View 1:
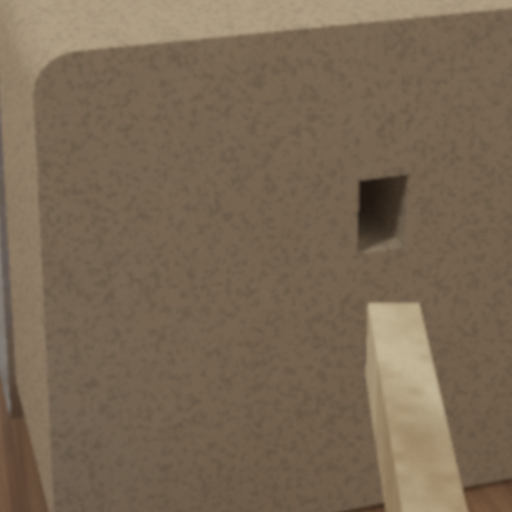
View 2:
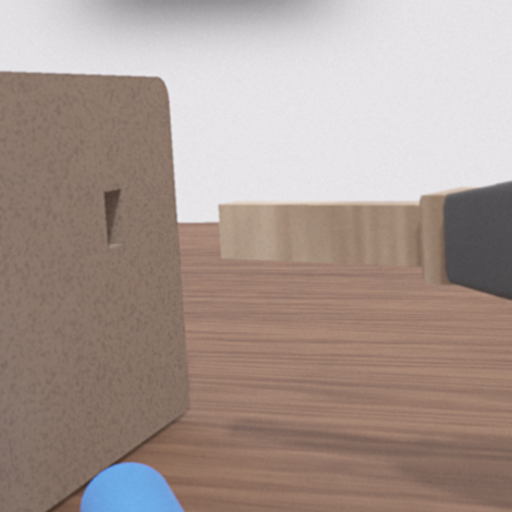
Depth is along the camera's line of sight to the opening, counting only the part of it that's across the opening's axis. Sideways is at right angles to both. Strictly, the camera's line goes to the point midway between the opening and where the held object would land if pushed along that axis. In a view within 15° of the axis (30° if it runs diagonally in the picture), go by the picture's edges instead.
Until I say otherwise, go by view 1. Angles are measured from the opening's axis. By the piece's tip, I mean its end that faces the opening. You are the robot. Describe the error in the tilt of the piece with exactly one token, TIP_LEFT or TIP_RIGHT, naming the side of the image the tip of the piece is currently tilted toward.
TIP_RIGHT
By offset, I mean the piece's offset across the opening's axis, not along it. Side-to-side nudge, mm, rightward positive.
10.2 mm
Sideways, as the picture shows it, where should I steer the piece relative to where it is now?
Further right
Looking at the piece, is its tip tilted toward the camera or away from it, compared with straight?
away
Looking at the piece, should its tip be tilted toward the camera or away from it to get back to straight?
toward
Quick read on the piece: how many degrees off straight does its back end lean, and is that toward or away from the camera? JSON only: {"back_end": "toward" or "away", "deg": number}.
{"back_end": "toward", "deg": 11}
